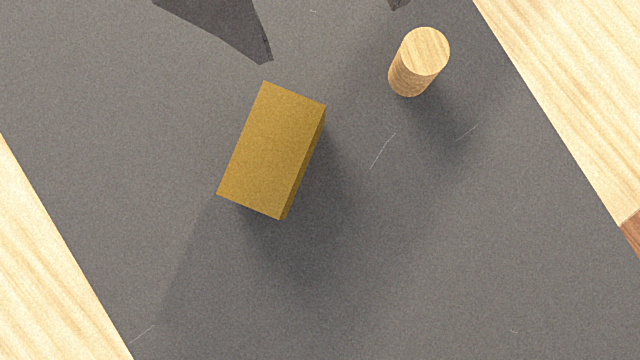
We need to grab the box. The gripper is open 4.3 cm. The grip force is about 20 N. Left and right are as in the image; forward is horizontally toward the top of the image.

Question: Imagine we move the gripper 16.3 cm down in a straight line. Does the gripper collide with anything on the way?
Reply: Yes
